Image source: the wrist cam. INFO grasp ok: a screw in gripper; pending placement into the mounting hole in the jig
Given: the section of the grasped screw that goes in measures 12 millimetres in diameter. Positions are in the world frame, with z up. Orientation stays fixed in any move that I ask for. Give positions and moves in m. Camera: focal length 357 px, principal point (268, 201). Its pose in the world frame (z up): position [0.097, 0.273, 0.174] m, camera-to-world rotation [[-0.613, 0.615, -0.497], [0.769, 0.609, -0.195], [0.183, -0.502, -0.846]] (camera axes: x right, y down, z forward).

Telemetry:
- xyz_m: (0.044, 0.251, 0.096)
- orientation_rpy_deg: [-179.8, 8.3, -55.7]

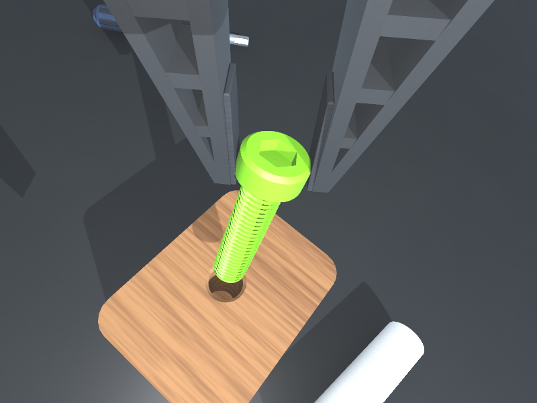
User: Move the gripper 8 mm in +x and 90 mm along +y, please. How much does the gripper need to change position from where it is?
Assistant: (0.008, 0.090, 0.000)
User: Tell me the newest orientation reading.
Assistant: [-179.8, 8.3, -55.7]
